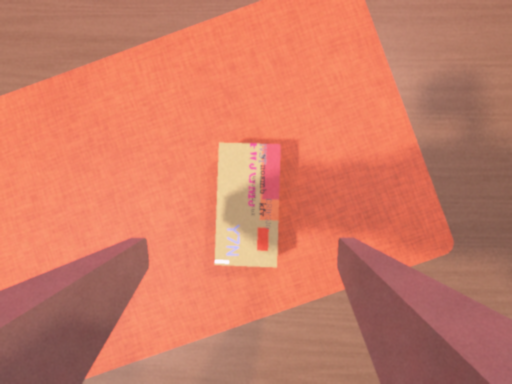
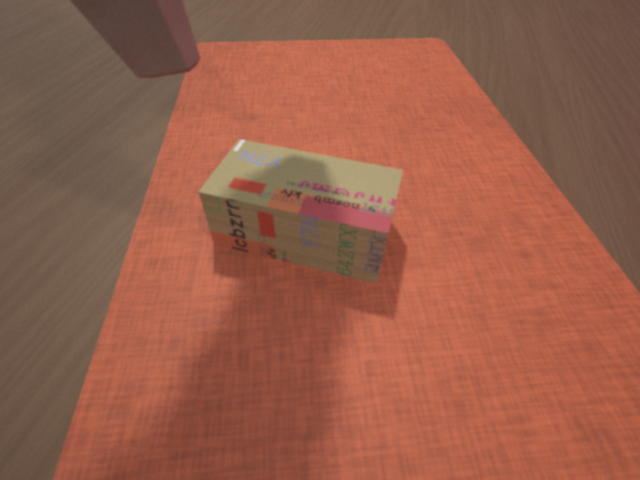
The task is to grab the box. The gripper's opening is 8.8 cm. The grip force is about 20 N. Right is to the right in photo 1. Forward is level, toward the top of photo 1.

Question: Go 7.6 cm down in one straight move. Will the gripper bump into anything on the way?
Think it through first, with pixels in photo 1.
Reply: Path of the gripper's tip: [242, 251] to [249, 232]
Height above the table: 10.4 cm to 2.8 cm
Nothing is in the way.
Answer: No
